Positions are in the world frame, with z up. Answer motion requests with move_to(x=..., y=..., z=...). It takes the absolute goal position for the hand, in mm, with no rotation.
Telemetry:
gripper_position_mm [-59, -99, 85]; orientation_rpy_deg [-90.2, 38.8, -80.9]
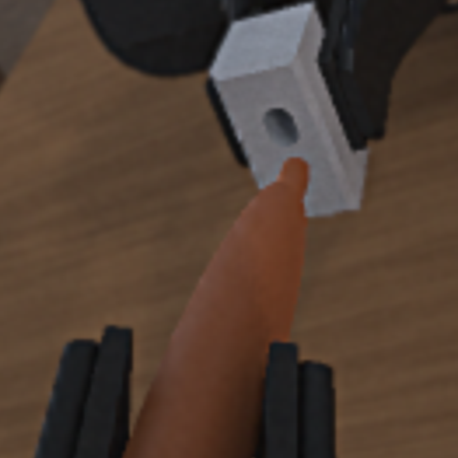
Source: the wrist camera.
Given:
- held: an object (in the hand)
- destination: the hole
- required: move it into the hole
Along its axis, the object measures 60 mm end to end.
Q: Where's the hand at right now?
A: [-59, -99, 85]
